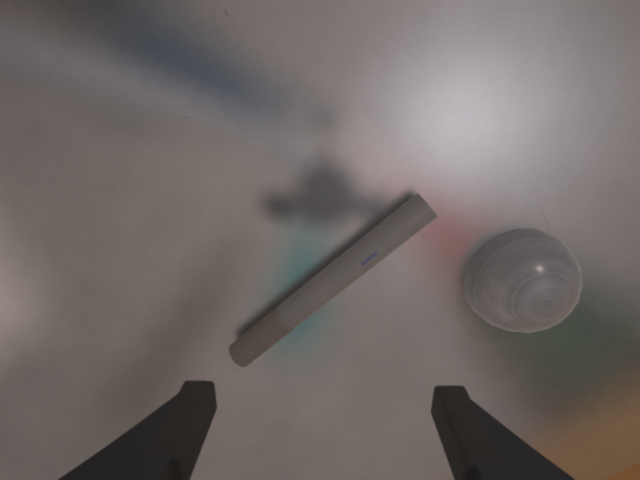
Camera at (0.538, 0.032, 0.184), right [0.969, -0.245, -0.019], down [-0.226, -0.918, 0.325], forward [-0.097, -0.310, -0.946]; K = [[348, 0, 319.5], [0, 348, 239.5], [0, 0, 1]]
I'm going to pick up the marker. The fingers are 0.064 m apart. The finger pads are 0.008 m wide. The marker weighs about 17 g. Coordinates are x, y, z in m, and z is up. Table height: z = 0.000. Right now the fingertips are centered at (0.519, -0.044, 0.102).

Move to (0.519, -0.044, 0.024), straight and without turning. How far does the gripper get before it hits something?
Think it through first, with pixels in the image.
Path of the gripper's tip: (323, 397) to (325, 282)
Height above the table: 0.102 m to 0.024 m
Nothing is in the way.
Answer: All the way
